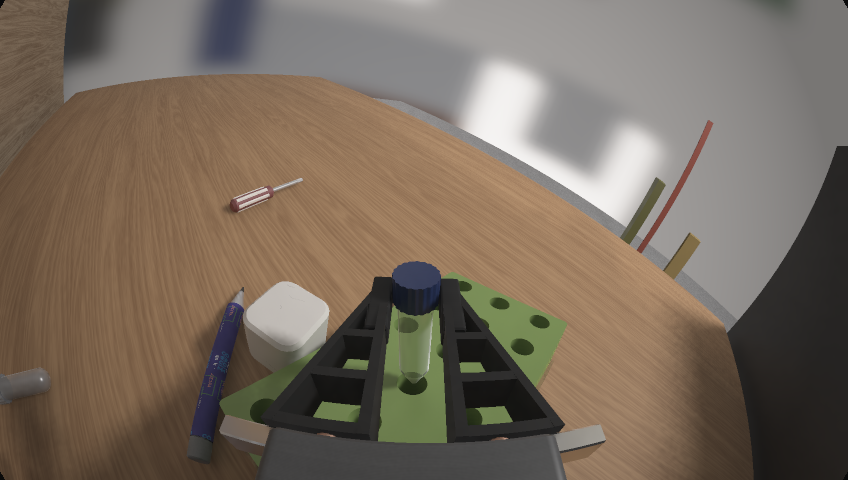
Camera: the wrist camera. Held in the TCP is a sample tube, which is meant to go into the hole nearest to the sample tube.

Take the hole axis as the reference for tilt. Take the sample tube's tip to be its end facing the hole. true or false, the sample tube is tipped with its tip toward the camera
false
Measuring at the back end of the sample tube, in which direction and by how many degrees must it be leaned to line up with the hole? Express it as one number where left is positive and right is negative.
-3°
